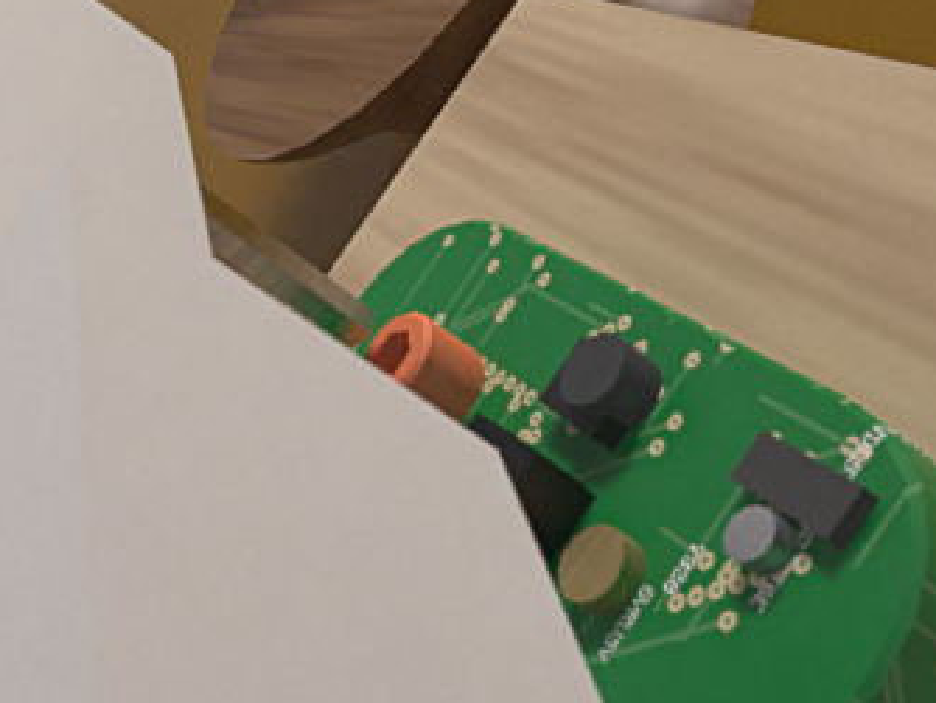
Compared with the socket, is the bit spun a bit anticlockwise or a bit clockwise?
clockwise
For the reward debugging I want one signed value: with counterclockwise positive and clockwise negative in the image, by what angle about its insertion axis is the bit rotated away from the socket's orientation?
-19.5°
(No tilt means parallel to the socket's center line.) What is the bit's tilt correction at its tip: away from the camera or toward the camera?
The tip needs 6.2° toward the camera.
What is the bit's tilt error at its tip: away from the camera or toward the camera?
The tip is off by 6.2° away from the camera.
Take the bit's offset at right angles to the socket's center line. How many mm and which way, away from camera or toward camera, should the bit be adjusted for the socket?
3.1 mm toward the camera.
